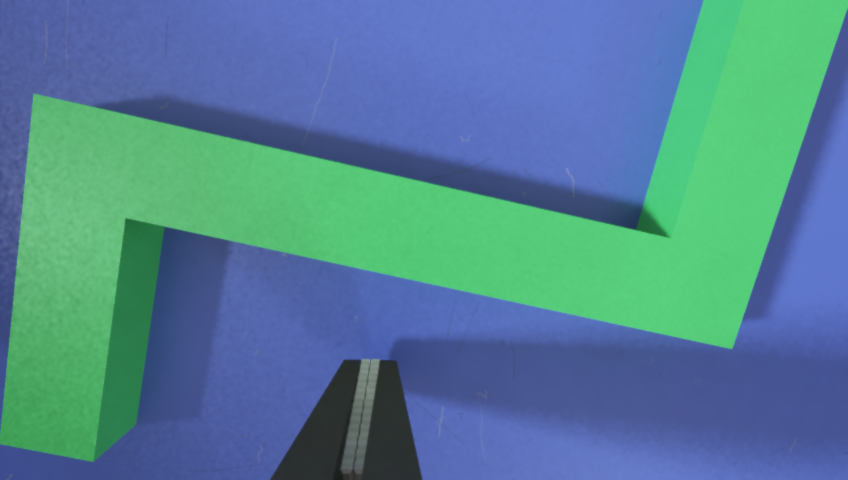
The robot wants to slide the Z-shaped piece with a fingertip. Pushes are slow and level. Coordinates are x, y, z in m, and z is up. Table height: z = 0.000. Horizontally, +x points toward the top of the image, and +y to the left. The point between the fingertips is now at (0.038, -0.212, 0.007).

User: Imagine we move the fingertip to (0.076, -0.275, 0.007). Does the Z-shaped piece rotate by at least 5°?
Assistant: Yes

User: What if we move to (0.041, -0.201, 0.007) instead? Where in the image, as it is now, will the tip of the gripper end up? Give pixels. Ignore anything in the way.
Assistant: (328, 364)

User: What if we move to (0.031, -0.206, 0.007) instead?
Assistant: (348, 404)

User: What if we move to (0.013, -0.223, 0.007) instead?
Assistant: (419, 472)
